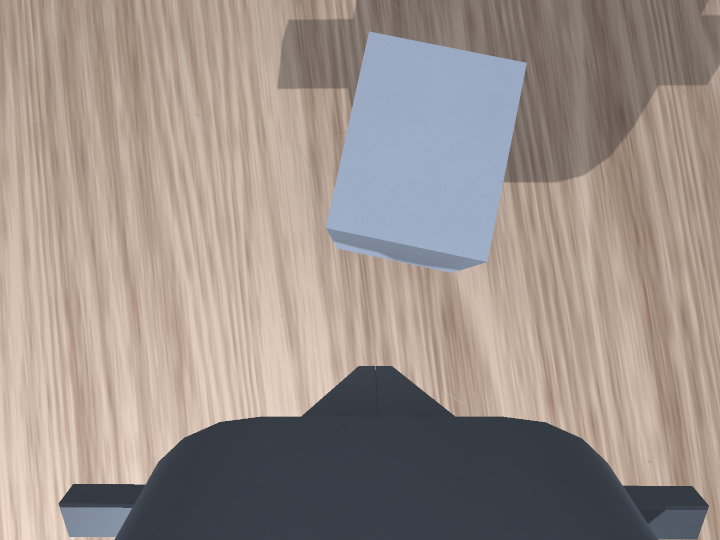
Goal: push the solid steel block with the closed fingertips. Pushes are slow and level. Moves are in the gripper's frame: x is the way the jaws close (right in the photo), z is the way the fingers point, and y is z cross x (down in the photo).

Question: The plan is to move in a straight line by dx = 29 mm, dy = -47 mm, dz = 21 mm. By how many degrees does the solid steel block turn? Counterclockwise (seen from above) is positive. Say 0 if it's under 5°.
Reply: 23

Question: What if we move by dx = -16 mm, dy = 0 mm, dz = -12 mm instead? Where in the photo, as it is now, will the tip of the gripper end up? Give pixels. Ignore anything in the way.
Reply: (320, 395)

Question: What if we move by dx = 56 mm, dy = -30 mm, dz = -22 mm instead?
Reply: (602, 318)

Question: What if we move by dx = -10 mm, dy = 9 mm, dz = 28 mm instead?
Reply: (346, 352)
